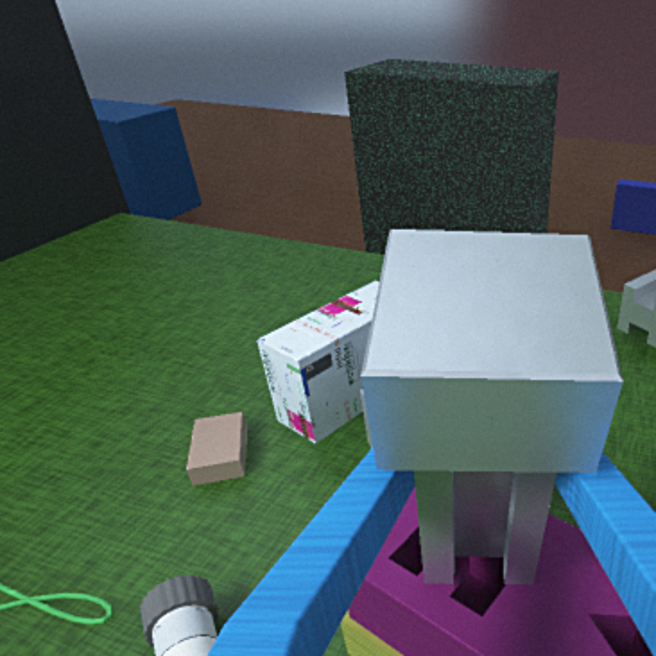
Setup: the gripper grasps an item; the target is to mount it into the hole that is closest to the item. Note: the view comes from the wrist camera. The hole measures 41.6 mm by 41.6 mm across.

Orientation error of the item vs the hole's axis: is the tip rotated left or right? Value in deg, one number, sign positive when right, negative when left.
-1

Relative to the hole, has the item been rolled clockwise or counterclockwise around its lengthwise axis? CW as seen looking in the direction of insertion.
counterclockwise

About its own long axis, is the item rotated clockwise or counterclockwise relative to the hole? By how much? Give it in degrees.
35° counterclockwise

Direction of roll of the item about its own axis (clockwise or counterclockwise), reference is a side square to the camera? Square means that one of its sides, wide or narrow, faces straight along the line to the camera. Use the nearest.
counterclockwise

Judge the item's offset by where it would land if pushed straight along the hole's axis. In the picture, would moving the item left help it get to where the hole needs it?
Yes

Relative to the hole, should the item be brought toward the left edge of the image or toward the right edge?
It should be brought toward the left edge.

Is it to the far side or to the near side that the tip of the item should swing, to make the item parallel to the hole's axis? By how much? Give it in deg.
11° to the near side

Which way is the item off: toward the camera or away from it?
Away from the camera, 1.8 mm.

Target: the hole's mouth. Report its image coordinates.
(467, 545)

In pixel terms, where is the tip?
(479, 534)

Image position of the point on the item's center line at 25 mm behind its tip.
(481, 498)

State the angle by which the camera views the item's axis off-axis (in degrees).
29

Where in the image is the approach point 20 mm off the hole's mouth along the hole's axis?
(467, 509)

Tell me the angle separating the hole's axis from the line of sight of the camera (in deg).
38

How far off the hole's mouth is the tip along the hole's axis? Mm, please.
4.0 mm

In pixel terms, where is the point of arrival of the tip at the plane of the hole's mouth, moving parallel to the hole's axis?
(479, 541)
